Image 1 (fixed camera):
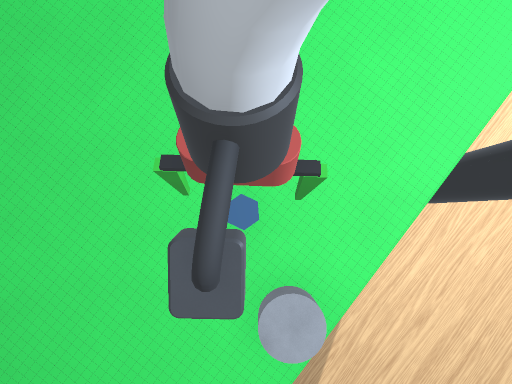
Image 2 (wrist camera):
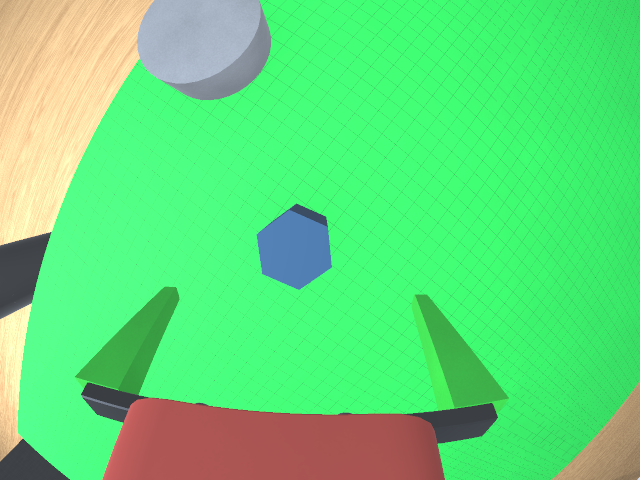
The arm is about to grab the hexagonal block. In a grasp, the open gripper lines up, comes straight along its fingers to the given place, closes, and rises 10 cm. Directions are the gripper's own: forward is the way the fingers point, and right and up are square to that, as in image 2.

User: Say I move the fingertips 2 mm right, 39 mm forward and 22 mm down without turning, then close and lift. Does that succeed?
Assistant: No.

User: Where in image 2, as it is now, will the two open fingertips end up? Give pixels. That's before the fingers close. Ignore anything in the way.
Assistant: [214, 279] and [391, 284]

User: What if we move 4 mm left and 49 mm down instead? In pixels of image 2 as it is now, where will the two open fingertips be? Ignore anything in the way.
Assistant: [195, 364] and [384, 372]

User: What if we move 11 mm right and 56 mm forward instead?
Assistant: [233, 228] and [408, 232]

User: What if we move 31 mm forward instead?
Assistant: [200, 252] and [398, 257]
